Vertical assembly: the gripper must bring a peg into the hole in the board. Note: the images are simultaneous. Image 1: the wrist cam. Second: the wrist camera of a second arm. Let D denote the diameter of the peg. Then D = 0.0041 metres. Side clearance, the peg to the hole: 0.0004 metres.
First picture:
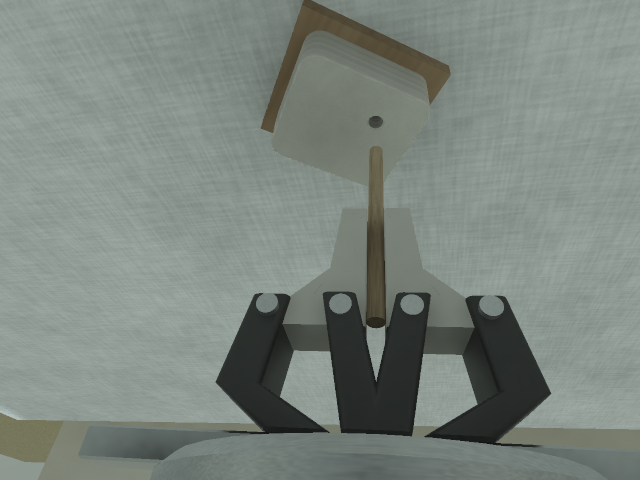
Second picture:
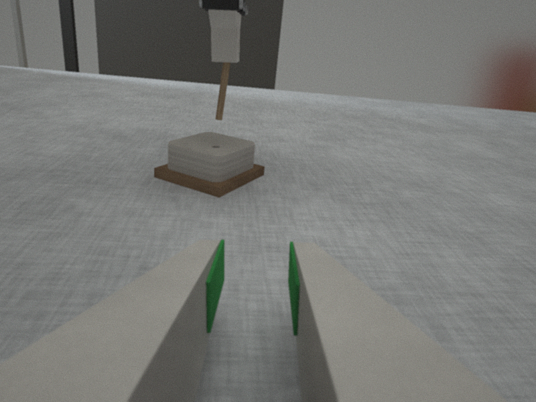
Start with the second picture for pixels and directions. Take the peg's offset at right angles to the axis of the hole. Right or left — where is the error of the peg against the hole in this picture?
Right
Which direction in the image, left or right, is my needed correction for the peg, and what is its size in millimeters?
Left, 1.2 mm
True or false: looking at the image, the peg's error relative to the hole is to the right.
True
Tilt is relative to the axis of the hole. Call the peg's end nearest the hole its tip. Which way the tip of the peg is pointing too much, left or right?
It points too much to the left.
